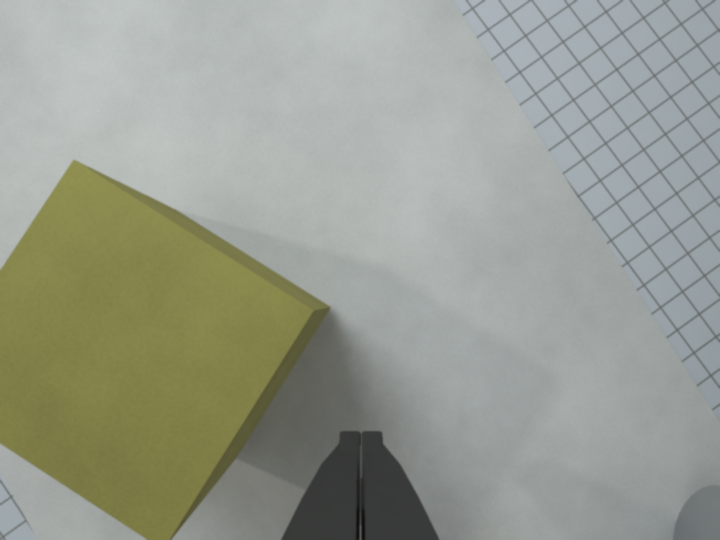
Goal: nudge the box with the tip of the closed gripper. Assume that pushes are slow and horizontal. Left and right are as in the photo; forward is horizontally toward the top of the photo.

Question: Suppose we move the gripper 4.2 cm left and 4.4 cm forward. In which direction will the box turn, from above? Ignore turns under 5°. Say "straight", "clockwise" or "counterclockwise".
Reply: counterclockwise

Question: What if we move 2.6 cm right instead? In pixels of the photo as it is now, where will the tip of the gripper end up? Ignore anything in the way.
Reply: [448, 445]

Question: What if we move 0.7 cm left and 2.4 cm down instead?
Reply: [341, 427]

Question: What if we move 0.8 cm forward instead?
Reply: [361, 420]

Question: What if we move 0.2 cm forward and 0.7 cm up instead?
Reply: [361, 446]
